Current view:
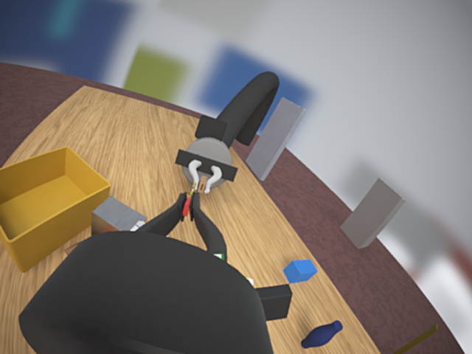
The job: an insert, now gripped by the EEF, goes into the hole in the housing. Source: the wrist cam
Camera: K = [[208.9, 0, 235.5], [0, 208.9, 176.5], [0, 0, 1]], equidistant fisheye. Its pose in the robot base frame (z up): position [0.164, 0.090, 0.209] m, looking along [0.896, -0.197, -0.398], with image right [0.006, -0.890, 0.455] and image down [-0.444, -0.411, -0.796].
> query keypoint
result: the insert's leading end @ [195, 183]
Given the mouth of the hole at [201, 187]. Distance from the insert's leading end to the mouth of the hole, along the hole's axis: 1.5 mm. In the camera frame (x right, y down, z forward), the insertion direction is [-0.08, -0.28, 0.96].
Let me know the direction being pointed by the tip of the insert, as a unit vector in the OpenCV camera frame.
[-0.08, -0.27, 0.96]
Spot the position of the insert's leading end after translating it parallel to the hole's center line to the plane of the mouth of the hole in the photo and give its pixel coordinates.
[195, 183]
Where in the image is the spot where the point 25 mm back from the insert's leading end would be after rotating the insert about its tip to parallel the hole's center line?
[192, 192]
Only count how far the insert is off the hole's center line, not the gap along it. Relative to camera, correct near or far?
Far
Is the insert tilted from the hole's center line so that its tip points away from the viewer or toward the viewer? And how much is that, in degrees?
1 degree away
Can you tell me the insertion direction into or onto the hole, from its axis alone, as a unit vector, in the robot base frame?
[0.98, 0.00, -0.20]
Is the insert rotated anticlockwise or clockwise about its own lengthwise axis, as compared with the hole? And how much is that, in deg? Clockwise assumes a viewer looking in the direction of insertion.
Hard to tell from this view: probably between 7 degrees clockwise and 30 degrees anticlockwise. I'd look again from closer, or from another side.
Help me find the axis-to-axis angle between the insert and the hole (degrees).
1
